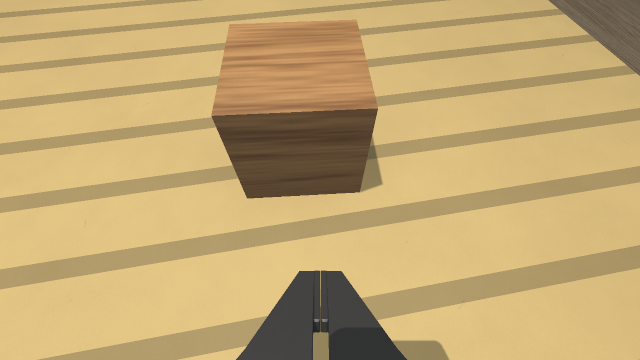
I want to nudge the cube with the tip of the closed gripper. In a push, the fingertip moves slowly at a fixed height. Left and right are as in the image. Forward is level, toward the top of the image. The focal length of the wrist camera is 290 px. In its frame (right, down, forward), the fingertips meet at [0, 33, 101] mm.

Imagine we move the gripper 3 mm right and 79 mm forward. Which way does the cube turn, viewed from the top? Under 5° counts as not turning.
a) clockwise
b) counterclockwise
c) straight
b

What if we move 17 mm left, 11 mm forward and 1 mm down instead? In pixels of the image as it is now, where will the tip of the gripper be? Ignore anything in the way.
[273, 246]

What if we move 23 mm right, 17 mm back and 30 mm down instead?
[377, 339]

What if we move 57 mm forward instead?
[320, 147]
